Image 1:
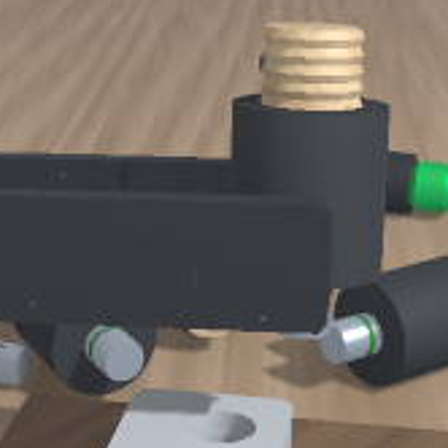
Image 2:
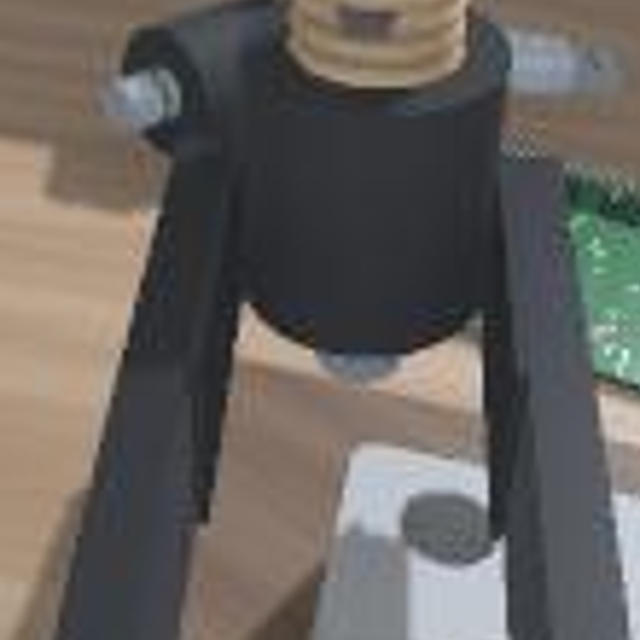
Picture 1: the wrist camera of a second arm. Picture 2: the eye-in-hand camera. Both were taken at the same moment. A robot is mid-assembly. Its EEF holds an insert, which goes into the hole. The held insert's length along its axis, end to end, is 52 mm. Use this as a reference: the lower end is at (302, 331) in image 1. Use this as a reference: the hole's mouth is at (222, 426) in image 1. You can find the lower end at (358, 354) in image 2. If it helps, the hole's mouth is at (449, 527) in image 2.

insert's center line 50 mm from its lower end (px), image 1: (313, 38)
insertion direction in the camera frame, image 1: [0.00, 0.92, 0.40]
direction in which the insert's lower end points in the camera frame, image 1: [-0.02, 0.96, 0.29]
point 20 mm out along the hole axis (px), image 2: (488, 400)
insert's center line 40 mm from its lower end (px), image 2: (376, 37)
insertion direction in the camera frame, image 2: [-0.18, 0.84, 0.52]
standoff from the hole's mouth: 12 mm
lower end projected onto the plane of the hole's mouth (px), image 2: (341, 431)
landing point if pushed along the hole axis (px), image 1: (299, 396)
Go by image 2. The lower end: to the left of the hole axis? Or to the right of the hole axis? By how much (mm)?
left, 15 mm
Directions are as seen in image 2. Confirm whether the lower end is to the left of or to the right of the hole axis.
left
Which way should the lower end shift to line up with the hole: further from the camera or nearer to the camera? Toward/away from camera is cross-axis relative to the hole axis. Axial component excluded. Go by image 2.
nearer
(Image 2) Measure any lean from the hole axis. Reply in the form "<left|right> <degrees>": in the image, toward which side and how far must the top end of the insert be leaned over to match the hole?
right 6.9
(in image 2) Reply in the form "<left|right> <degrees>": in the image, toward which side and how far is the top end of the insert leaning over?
left 6.9
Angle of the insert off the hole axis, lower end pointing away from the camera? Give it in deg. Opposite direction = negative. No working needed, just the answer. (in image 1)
-6.9
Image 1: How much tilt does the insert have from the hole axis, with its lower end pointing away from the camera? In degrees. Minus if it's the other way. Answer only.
-6.9
